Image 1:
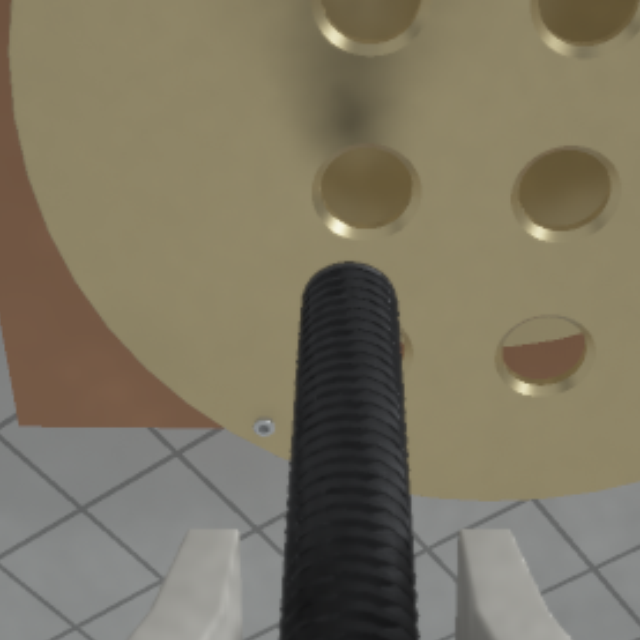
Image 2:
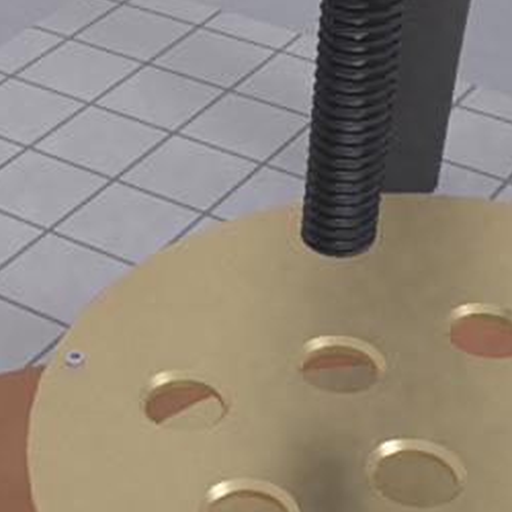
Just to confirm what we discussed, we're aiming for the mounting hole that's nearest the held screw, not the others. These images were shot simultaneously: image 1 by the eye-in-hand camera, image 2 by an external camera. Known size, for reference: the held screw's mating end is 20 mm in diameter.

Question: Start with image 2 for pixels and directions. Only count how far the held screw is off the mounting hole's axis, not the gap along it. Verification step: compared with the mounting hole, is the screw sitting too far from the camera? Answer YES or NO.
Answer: YES
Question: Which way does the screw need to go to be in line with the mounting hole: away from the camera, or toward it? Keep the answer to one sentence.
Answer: It needs to go toward the camera.
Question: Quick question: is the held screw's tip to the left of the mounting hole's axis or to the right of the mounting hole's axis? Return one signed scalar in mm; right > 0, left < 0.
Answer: -4.5
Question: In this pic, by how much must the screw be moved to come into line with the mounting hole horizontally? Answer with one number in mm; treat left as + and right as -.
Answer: -4.5 mm
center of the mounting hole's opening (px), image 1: x=366, y=193
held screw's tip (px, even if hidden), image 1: x=349, y=300
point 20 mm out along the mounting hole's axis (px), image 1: x=367, y=237
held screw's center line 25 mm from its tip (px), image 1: x=349, y=375
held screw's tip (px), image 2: x=337, y=237
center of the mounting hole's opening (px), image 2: x=340, y=363
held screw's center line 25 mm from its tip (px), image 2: x=346, y=153
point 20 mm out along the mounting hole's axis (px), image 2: x=347, y=306
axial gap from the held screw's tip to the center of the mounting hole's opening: 40.3 mm
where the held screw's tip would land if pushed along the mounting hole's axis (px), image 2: x=324, y=357
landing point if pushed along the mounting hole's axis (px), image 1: x=349, y=204
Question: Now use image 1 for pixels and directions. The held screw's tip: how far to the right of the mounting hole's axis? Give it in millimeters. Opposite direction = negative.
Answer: -4.1
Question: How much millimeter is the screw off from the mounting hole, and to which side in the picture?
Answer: 4.1 mm to the left
